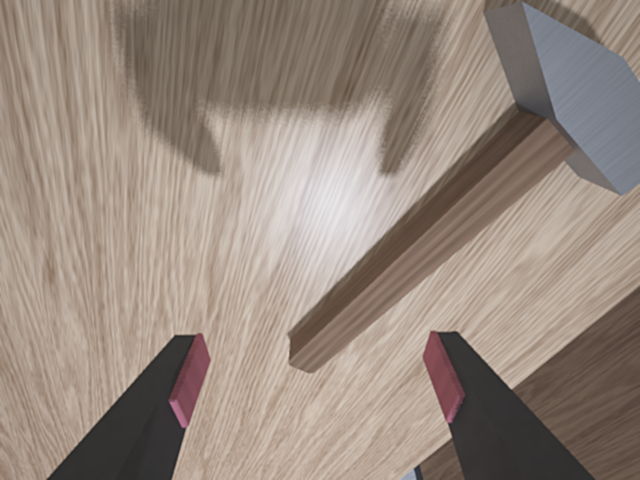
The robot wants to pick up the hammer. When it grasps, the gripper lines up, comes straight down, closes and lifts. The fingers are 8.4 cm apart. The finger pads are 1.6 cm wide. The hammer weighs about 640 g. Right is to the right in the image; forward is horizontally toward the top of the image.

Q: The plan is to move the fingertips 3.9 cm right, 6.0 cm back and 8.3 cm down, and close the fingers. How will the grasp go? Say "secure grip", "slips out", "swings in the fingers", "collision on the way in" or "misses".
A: swings in the fingers

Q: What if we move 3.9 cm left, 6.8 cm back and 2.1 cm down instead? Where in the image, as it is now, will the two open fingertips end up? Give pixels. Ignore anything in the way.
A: [173, 394] and [322, 391]

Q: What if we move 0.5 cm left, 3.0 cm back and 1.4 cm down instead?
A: [218, 363] and [393, 360]

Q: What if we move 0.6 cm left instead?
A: [192, 346] and [411, 343]

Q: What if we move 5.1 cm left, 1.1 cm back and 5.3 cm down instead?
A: [148, 279] and [299, 278]
